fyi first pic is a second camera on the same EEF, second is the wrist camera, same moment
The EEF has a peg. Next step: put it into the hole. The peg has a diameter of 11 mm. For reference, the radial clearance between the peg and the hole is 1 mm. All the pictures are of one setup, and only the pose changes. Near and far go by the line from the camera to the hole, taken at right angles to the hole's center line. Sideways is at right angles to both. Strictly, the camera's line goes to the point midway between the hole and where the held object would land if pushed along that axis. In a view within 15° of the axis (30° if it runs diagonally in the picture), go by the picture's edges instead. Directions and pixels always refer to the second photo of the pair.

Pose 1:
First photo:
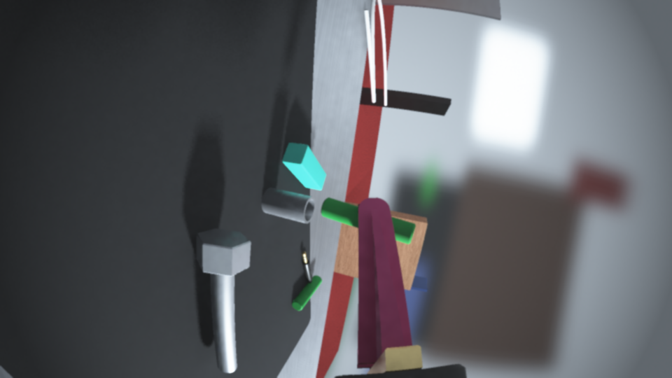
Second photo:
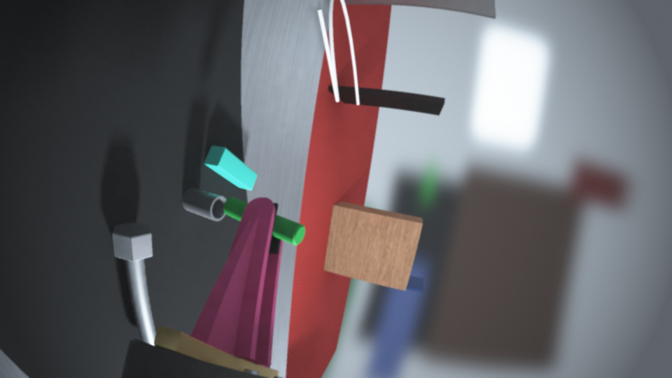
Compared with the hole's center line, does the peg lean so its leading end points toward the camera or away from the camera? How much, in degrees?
2° away

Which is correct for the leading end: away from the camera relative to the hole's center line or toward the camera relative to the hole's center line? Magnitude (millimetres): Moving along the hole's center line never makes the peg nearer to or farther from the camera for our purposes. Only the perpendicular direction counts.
2.5 mm toward
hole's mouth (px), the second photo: [219, 208]

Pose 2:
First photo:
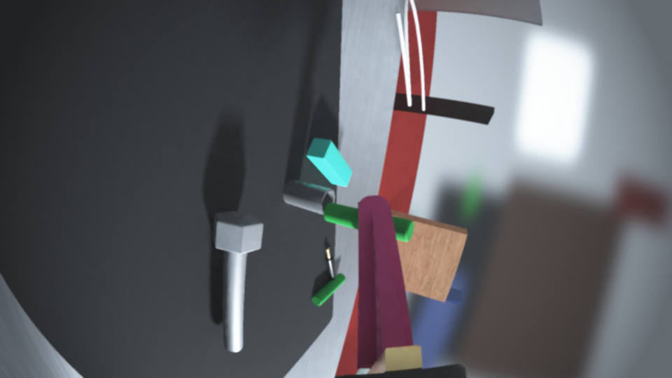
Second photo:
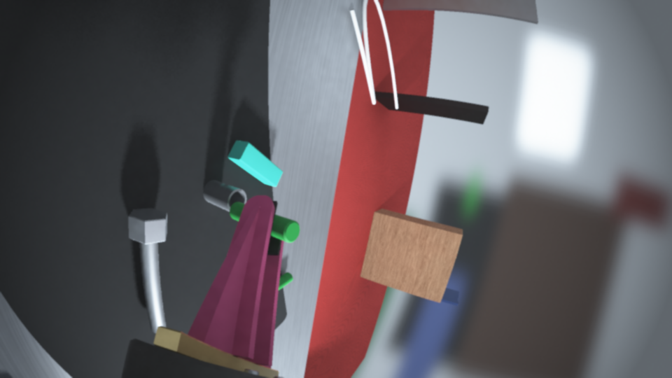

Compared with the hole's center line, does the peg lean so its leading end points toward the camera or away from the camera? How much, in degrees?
9° away

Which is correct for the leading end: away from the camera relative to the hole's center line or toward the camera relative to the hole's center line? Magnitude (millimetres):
0.5 mm toward
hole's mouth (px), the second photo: [237, 201]

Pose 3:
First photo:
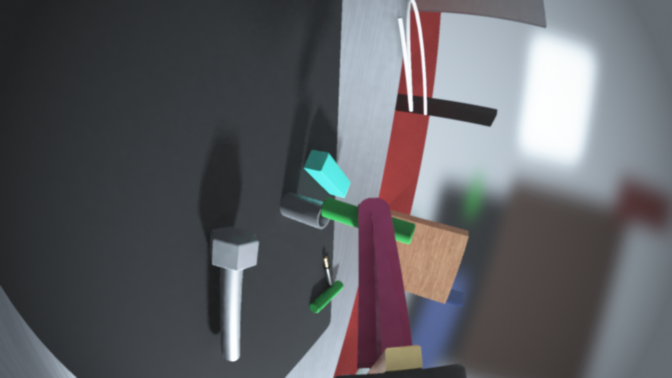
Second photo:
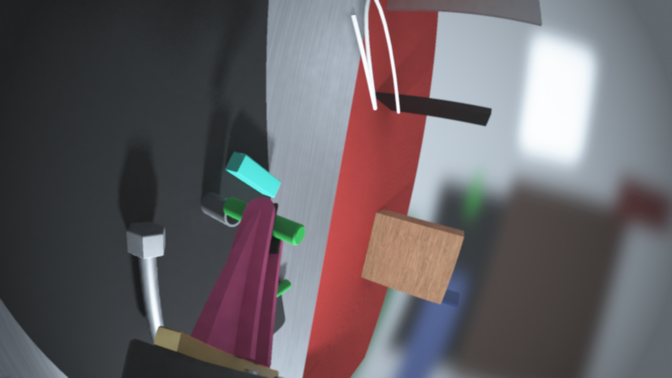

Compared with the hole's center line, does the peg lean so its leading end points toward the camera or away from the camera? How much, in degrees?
7° toward

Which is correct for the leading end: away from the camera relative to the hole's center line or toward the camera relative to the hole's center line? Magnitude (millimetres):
10.1 mm toward
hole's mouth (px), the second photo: [234, 214]
